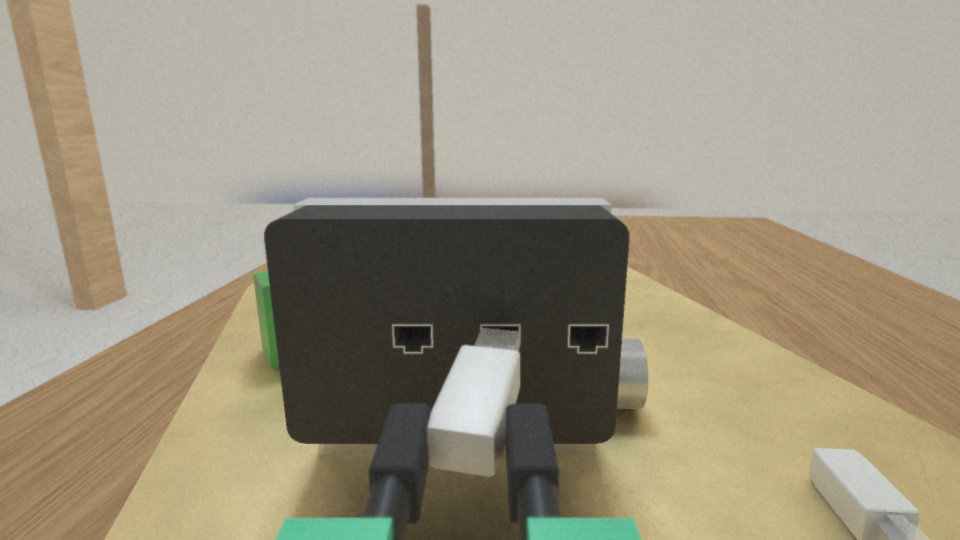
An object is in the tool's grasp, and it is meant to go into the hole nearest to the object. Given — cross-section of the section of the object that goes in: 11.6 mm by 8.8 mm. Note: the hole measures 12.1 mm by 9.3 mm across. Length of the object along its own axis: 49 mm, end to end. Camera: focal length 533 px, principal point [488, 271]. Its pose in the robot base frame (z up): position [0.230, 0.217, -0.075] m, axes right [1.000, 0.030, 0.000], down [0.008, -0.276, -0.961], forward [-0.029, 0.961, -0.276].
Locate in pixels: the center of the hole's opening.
[500, 335]
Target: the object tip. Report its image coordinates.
[500, 338]
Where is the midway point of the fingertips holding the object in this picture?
[468, 427]
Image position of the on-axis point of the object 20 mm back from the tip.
[487, 377]
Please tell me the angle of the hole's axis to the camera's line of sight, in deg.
23
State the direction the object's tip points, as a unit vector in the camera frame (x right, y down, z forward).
[0.21, -0.42, 0.88]
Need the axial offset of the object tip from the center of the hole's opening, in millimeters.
9
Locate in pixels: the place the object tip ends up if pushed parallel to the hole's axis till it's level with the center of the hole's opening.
[500, 327]
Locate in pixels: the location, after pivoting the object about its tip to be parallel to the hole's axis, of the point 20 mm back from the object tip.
[502, 367]
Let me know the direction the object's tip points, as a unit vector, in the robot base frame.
[0.18, 0.97, 0.16]
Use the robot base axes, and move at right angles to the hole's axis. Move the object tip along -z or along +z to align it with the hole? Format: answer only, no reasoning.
-z
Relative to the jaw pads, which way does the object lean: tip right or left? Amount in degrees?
12° right
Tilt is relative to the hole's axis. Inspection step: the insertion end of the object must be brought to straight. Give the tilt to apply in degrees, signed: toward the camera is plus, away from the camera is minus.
-9°
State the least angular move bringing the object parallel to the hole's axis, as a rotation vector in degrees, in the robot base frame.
[-10, 0, 12]
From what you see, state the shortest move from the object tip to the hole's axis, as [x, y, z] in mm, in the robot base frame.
[0.1, 0.0, -3.0]
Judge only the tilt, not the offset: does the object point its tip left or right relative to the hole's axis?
Right
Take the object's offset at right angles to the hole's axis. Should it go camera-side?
No.
